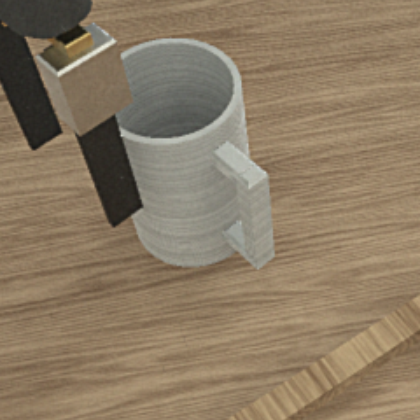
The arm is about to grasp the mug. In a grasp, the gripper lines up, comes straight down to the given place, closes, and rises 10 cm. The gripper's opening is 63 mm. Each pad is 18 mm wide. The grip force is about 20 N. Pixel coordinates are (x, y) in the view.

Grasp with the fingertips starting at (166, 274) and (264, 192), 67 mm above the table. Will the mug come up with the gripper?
Yes
